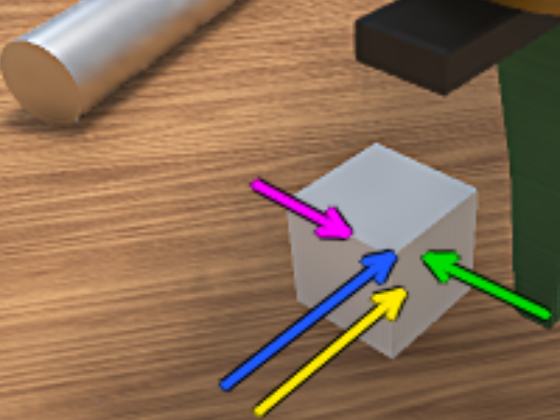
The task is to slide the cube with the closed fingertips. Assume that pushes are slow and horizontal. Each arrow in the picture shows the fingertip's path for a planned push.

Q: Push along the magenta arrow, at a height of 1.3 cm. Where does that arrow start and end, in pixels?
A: From [256, 184] to [345, 232]

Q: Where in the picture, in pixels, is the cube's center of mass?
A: [384, 247]

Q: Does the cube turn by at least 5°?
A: No.
